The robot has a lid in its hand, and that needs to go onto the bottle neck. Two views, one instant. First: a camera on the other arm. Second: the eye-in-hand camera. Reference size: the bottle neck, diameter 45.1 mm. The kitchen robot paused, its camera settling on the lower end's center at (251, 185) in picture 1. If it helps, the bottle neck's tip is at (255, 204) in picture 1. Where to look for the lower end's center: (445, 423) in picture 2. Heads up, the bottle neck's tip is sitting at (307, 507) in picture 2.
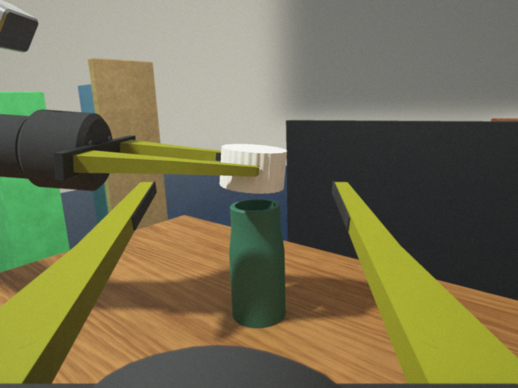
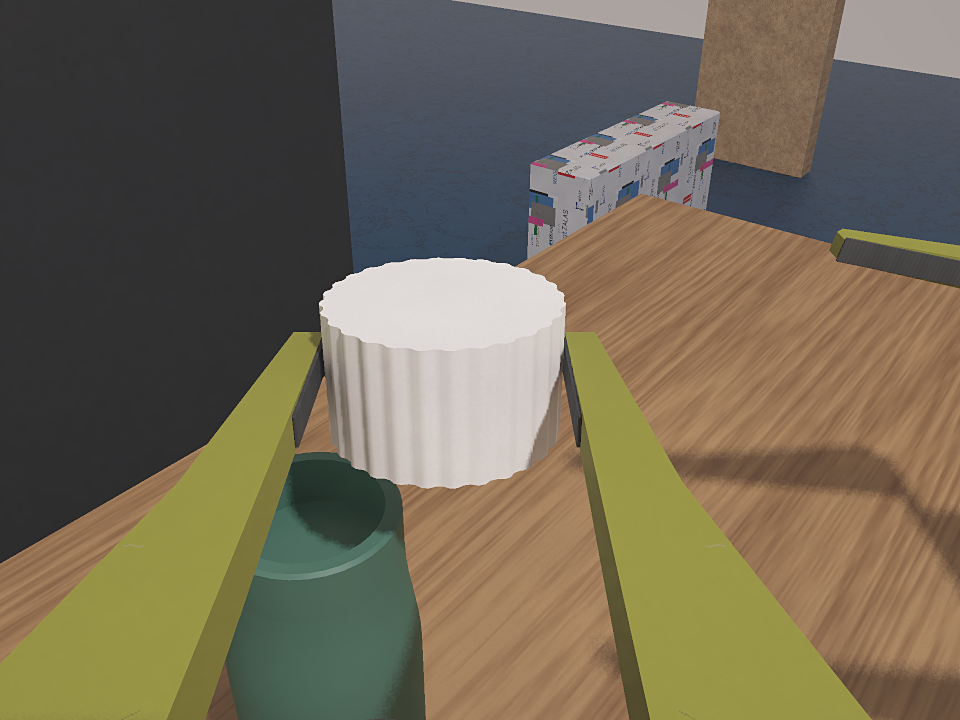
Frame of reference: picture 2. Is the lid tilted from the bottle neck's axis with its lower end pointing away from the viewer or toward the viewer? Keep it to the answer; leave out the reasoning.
Toward
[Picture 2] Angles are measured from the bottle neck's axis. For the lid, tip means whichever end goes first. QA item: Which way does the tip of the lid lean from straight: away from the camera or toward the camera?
The tip leans 5.9° toward the camera.
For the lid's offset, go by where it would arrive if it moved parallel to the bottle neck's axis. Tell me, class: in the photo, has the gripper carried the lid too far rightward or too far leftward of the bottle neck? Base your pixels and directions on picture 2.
It has carried it too far rightward.
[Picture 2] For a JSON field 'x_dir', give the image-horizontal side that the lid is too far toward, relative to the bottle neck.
right
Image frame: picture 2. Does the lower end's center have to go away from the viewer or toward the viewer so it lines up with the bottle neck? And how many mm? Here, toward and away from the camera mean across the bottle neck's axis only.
5 mm away
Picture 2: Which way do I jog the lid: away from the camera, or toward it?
away
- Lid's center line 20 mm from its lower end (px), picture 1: (253, 161)
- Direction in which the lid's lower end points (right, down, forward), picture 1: [-0.07, 0.97, 0.24]
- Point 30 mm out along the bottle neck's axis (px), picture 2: (294, 404)
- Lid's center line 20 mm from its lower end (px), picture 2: (443, 342)
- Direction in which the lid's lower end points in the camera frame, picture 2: [0.00, 0.90, 0.44]
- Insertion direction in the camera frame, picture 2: [0.00, 0.85, 0.53]
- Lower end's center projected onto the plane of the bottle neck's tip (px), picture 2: (447, 509)
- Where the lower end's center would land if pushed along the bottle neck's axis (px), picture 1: (253, 215)
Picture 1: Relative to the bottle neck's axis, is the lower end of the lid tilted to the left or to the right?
Left
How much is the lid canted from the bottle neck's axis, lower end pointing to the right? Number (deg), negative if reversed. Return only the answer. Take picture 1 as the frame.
-5.9
